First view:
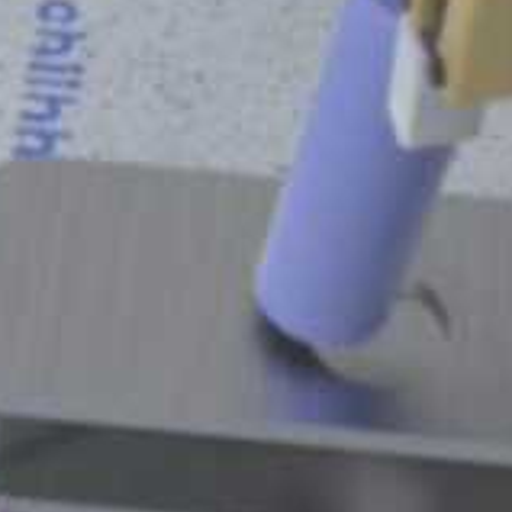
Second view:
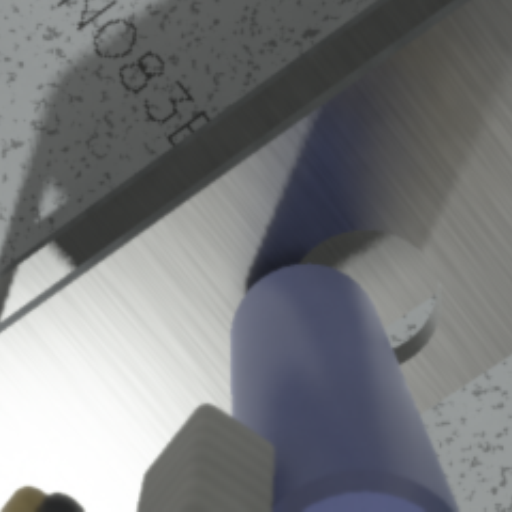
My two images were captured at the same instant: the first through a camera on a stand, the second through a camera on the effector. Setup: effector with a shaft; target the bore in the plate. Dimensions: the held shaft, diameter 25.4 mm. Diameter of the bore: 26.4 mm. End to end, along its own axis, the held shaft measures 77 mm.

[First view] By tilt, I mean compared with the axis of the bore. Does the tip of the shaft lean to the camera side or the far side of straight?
It leans to the camera side, by 6°.
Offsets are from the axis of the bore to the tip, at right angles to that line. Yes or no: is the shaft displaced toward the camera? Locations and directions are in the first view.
No
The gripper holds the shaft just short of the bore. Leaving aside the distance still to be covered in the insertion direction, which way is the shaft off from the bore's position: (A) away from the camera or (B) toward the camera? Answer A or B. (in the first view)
A
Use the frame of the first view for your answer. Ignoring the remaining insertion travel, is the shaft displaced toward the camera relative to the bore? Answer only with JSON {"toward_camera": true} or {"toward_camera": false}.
{"toward_camera": false}
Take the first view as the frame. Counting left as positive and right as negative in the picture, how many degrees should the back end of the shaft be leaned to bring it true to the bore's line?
8°
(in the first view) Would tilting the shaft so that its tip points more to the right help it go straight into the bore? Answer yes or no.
yes
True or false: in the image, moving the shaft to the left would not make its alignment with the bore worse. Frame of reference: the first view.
False
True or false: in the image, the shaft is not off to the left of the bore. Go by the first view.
False
